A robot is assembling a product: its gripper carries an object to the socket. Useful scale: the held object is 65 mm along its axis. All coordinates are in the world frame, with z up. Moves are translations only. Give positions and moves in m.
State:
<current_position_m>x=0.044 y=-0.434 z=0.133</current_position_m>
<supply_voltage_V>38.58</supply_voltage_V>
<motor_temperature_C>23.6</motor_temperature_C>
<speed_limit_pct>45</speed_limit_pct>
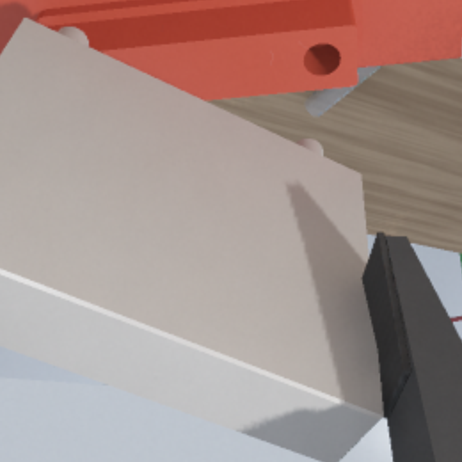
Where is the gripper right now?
x=0.044 y=-0.434 z=0.133
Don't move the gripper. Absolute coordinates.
x=0.044 y=-0.434 z=0.133
